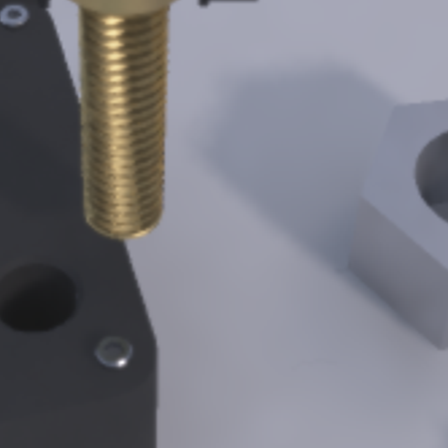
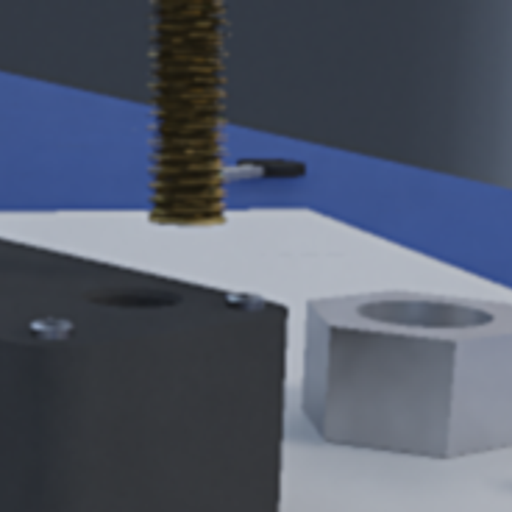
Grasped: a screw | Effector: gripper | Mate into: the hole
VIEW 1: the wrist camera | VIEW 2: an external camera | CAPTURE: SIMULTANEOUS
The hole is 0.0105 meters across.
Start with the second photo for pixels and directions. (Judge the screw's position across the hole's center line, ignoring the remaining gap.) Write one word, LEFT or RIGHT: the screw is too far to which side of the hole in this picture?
RIGHT

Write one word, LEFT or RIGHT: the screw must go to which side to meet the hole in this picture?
LEFT

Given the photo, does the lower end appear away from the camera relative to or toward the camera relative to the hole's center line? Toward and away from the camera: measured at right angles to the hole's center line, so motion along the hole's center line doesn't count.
away

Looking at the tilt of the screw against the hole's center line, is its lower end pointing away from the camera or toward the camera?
toward

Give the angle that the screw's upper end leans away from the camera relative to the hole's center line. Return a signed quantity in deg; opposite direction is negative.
+3

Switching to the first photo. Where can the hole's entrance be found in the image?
(34, 293)

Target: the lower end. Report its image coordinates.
(123, 211)

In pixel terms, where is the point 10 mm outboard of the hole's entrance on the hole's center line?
(30, 243)

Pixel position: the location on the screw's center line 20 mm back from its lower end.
(123, 90)

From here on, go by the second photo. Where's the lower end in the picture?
(187, 222)

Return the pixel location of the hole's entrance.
(132, 297)

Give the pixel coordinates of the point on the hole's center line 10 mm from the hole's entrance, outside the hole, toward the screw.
(133, 208)

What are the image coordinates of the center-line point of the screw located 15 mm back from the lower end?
(187, 90)

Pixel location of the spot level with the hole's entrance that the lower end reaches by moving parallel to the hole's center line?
(186, 281)

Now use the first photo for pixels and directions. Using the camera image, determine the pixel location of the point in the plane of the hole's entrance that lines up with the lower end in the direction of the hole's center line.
(124, 247)

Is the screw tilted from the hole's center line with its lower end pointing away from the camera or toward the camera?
toward

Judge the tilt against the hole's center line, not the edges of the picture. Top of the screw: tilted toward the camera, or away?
Away

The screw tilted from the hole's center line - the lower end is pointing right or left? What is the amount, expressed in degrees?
1° left
